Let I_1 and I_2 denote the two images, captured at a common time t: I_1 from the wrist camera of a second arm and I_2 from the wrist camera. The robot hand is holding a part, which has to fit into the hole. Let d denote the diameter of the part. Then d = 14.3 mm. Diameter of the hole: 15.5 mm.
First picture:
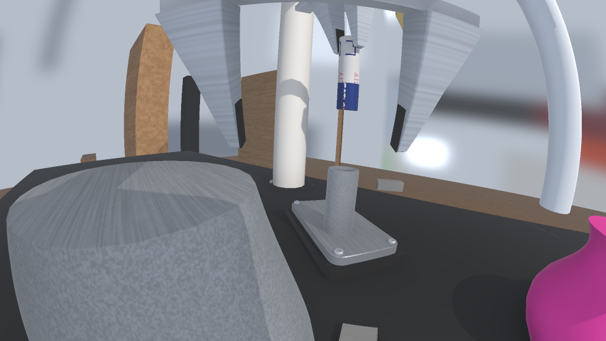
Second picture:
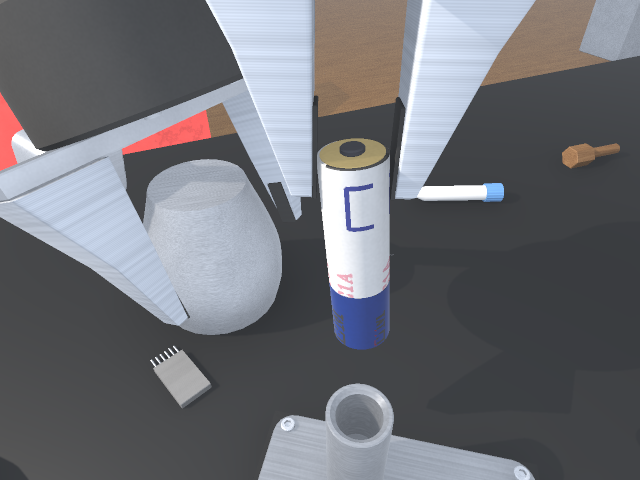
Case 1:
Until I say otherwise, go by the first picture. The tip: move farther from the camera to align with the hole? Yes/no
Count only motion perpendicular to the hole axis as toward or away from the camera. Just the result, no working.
Yes
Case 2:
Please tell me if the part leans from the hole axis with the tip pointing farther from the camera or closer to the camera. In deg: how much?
Farther, 5.3°
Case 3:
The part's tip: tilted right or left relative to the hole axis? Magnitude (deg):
Left, 0.4°
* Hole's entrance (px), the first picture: (343, 168)
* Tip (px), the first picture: (347, 110)
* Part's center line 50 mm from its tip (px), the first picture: (349, 38)
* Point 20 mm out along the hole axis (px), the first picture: (345, 139)
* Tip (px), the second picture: (361, 328)
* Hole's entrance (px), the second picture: (359, 413)
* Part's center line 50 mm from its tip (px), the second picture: (352, 152)
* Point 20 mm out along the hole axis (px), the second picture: (362, 377)
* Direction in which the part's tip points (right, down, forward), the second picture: [0.09, 0.80, 0.59]
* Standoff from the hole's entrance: 40 mm
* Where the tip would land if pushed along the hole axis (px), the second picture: (356, 408)
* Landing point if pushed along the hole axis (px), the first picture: (342, 168)
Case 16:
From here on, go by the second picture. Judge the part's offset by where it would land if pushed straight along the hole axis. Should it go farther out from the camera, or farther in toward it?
Farther in toward the camera, 1 mm.
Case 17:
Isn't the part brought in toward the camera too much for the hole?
No
